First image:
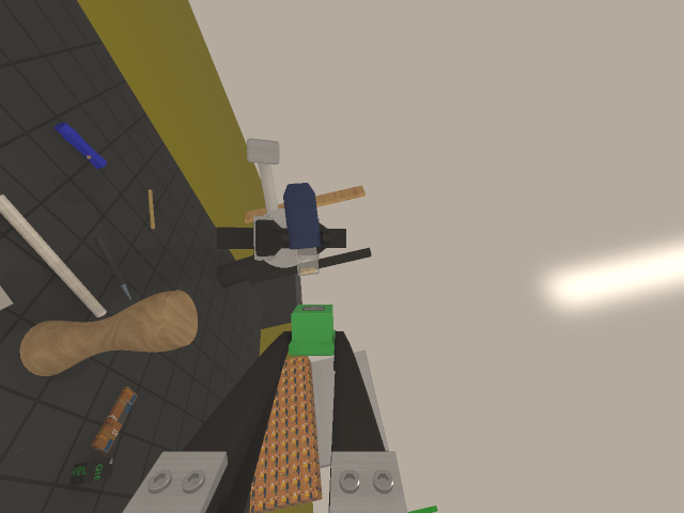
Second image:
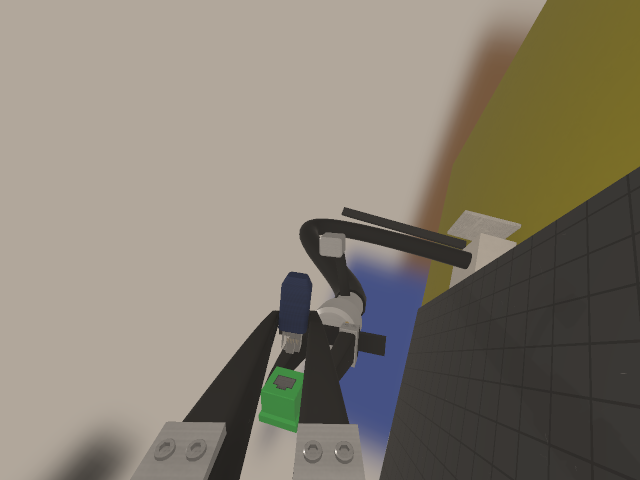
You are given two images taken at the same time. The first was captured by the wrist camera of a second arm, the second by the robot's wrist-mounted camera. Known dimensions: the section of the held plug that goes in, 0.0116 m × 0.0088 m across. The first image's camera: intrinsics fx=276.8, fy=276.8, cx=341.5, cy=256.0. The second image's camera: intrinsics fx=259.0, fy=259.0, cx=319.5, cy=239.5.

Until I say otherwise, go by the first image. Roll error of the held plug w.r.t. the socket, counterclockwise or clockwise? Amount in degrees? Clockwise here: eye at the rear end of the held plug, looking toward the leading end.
11° counterclockwise
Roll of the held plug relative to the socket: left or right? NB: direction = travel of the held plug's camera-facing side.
right
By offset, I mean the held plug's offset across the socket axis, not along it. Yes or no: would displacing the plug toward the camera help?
No
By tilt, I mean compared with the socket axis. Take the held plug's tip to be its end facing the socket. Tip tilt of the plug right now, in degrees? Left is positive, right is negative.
-6°
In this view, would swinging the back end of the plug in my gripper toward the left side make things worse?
Yes
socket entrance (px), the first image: (313, 308)
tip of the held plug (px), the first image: (308, 274)
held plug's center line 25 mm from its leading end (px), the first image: (303, 230)
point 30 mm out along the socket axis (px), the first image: (313, 258)
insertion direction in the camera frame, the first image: [0.00, 1.00, 0.06]
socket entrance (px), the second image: (284, 381)
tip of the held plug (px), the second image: (291, 347)
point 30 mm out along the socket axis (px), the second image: (283, 340)
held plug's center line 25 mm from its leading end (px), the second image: (294, 313)
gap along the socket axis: 21 mm
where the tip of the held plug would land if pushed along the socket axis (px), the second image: (291, 375)
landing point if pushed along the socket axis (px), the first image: (308, 311)
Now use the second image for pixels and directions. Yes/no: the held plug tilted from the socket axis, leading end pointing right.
no
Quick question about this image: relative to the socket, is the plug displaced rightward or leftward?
It's displaced rightward.
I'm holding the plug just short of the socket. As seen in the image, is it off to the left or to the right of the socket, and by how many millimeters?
To the right, 5 mm
